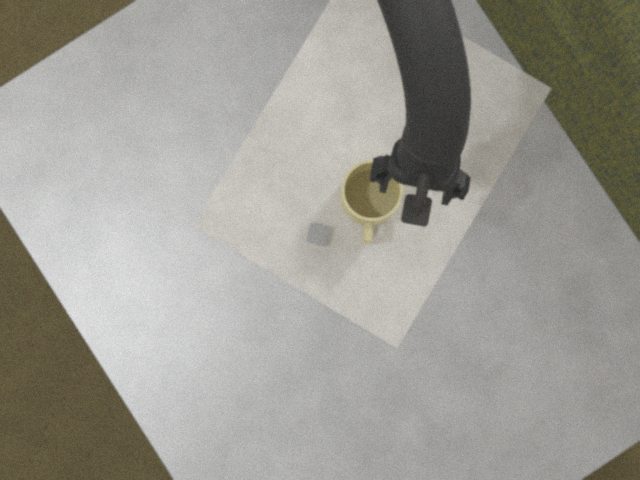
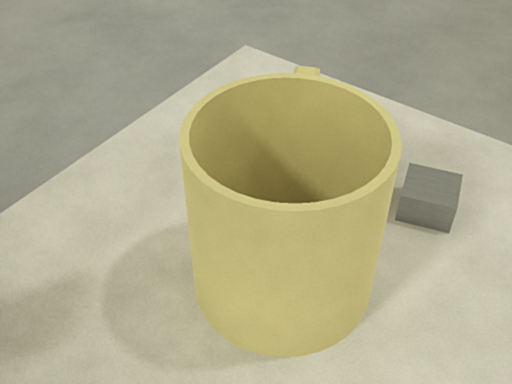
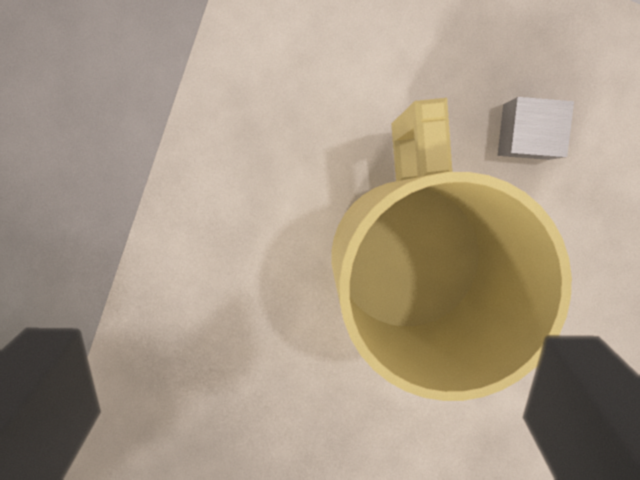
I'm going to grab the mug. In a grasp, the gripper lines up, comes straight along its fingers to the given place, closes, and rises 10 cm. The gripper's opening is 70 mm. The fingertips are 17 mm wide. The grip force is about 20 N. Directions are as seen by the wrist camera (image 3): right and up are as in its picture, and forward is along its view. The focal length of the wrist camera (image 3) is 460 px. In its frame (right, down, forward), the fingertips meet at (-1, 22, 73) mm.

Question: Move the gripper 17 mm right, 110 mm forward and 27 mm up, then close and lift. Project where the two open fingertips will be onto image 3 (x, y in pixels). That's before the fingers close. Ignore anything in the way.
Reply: (273, 224) and (448, 227)

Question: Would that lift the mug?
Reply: Yes.

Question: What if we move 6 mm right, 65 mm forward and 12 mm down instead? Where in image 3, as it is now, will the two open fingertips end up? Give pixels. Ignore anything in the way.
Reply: (220, 350) and (453, 353)

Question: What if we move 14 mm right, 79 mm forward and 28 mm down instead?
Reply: (254, 387) and (466, 390)

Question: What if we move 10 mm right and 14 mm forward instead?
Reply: (181, 352) and (553, 357)

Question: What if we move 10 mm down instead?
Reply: (91, 439) and (533, 444)
